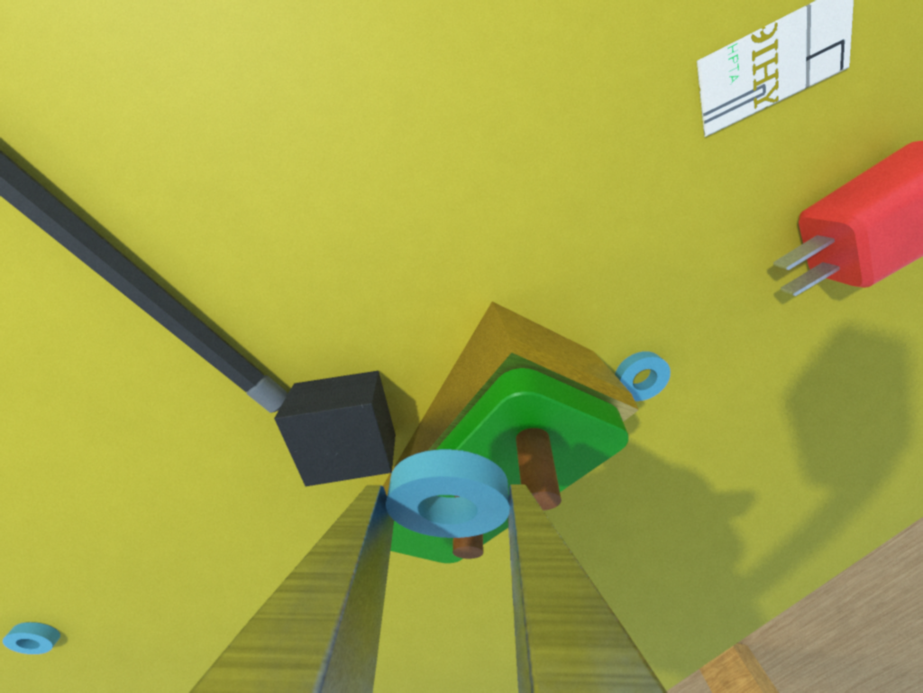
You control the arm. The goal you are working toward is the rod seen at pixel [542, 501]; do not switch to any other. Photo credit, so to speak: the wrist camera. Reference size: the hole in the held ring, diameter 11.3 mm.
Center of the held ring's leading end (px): (449, 483)
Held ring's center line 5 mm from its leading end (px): (447, 507)
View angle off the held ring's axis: 60 degrees
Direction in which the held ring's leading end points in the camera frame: [0.03, -0.63, 0.77]
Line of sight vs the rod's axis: 63 degrees
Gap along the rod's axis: 12.8 mm
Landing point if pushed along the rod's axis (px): (452, 430)
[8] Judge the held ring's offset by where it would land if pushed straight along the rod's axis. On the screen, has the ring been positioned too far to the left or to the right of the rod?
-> It has been positioned too far to the left.
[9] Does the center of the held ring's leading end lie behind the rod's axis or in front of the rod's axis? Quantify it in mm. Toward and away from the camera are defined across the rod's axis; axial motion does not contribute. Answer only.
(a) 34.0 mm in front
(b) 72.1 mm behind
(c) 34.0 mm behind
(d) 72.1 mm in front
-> a
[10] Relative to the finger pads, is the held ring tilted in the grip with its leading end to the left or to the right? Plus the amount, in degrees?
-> 0 degrees
